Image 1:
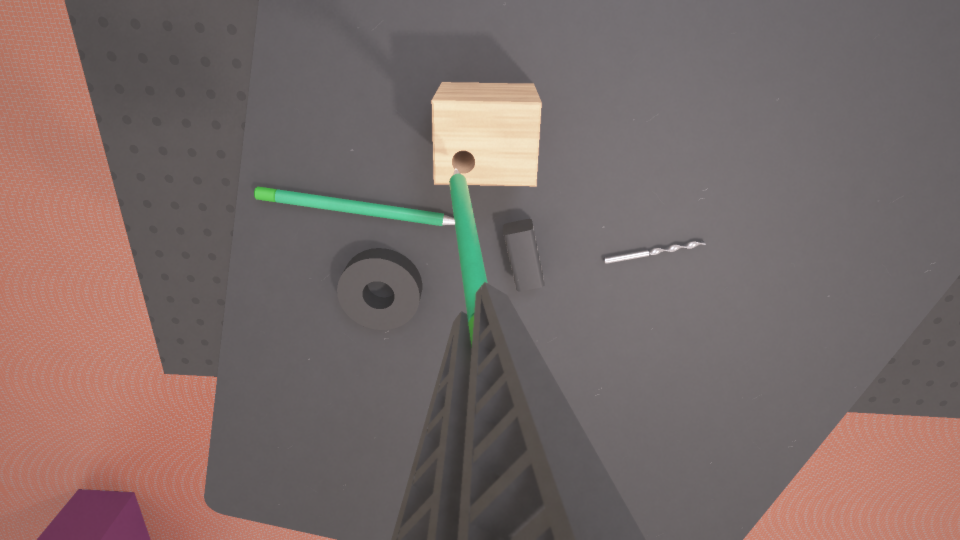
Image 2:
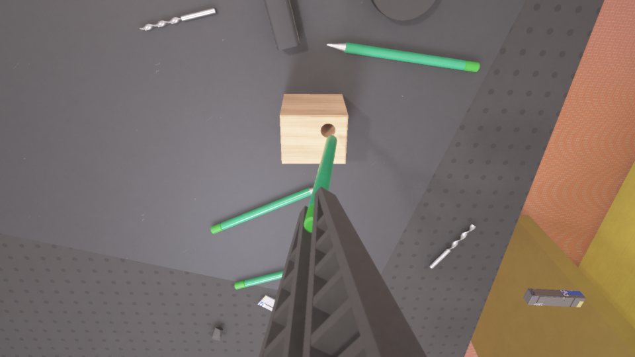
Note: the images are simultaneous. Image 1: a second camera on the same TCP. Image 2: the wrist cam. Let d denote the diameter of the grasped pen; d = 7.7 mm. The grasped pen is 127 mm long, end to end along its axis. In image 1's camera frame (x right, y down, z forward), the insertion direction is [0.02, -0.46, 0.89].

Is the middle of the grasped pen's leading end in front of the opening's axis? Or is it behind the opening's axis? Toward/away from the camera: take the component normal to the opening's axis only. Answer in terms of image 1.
behind
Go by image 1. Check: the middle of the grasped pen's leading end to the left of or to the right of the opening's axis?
left
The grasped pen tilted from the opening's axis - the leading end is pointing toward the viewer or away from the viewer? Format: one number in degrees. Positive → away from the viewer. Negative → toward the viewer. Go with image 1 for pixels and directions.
-3.8
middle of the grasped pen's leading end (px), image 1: (455, 169)
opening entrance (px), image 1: (463, 162)
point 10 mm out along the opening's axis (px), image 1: (462, 168)
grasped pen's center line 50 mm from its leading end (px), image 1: (464, 218)
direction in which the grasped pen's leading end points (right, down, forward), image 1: [-0.10, -0.54, 0.84]
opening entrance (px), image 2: (328, 130)
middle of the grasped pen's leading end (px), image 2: (333, 134)
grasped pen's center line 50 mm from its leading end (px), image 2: (327, 158)
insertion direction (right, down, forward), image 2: [-0.02, -0.49, 0.87]
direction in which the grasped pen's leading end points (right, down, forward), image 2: [0.10, -0.40, 0.91]
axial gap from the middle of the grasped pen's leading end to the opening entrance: 9 mm
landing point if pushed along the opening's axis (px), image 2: (332, 129)
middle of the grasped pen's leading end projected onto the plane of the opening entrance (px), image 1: (457, 163)
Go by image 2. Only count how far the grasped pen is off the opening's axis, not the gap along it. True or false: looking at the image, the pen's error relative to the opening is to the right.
True
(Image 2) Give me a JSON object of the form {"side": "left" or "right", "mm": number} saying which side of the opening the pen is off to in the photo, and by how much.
{"side": "right", "mm": 3}
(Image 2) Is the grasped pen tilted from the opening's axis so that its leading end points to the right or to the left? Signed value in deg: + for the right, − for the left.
6.3
